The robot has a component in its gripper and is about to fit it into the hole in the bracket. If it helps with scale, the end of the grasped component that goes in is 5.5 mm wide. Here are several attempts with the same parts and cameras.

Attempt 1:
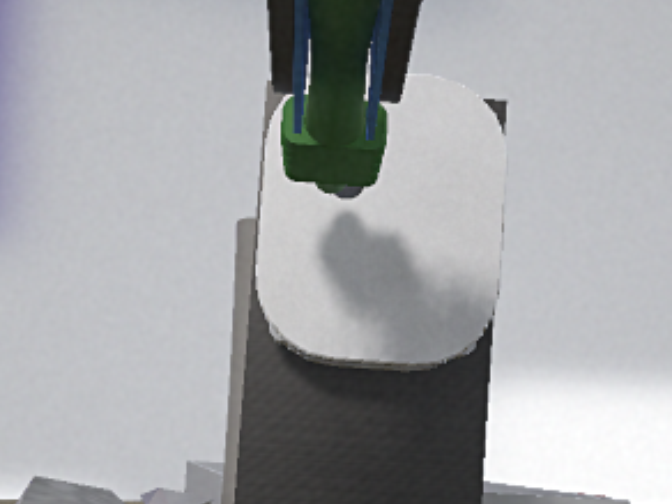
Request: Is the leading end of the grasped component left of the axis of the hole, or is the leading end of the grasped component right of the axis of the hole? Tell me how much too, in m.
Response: 0.0027 m left
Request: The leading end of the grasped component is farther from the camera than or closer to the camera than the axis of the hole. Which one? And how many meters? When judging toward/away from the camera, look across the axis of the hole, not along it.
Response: 0.0030 m closer
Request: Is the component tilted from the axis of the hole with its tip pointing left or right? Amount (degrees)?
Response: 0.0°
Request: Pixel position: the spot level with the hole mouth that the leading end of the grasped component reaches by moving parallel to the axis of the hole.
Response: (329, 195)
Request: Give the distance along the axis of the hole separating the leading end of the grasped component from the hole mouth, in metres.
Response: 0.0092

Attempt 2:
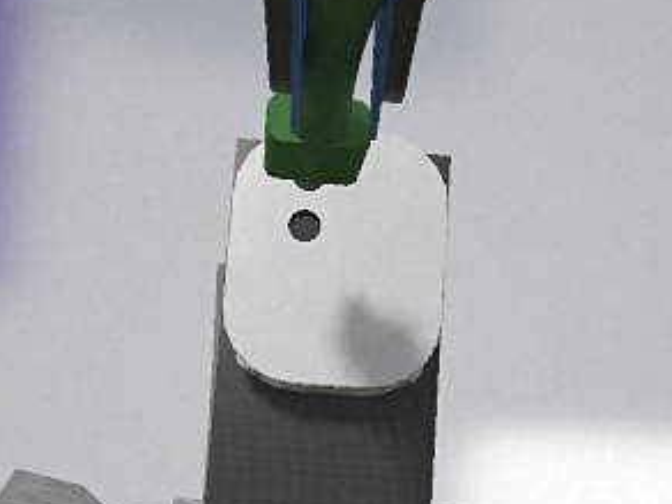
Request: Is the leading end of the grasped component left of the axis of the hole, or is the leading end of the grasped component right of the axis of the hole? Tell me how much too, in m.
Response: 0.0007 m right
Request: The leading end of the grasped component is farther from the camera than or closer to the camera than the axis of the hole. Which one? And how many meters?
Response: 0.0010 m closer
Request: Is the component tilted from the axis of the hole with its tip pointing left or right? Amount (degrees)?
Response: 3.7° left
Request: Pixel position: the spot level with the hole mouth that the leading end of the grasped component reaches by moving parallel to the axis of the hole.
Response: (308, 230)
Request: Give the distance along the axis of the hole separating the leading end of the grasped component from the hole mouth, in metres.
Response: 0.0272

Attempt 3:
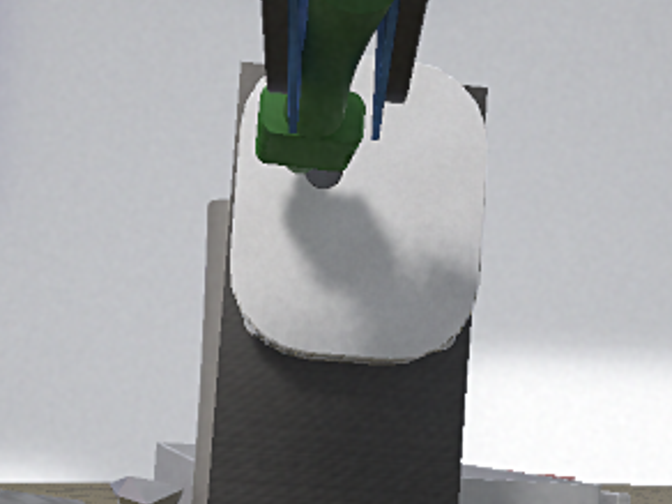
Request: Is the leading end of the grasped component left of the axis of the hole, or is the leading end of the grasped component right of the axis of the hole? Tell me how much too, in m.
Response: 0.0043 m left
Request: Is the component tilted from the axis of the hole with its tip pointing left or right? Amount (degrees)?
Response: 3.8° left
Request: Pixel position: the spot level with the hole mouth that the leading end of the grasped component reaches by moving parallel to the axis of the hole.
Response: (298, 167)
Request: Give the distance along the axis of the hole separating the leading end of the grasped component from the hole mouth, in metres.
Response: 0.0052

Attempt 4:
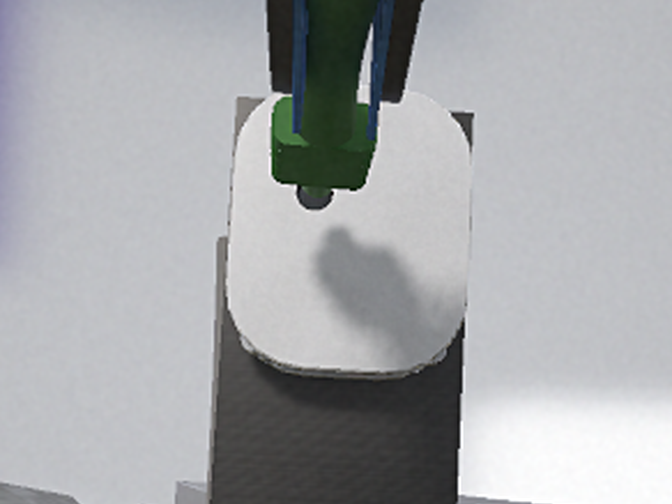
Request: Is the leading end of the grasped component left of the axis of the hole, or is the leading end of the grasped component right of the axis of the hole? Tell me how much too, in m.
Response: 0.0004 m right
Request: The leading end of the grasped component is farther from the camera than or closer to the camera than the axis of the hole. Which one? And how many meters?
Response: 0.0022 m closer
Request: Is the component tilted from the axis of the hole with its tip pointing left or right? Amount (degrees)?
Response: 2.2° left
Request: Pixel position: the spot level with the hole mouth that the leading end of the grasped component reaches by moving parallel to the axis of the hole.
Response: (316, 204)
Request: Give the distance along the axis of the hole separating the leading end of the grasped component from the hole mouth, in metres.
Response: 0.0113

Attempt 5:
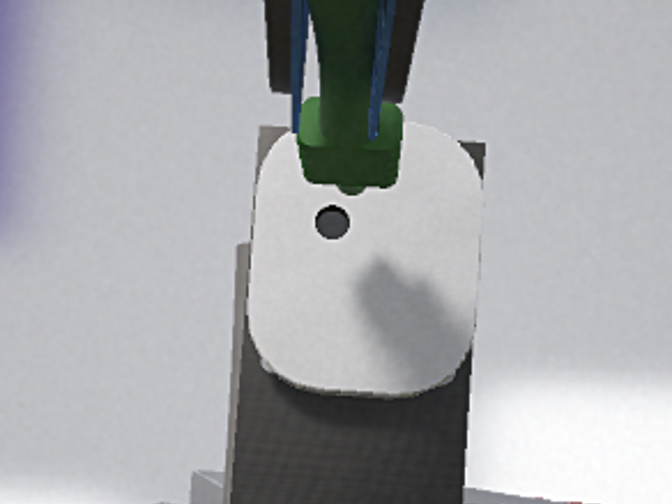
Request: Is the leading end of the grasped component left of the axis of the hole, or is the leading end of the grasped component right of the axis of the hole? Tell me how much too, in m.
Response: 0.0028 m right
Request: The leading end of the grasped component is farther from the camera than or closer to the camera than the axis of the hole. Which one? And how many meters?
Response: 0.0018 m farther
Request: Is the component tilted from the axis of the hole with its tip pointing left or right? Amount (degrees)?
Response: 3.1° right
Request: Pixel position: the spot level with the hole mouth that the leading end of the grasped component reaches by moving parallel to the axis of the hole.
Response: (348, 214)
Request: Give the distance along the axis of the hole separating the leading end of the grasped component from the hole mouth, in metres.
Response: 0.0191
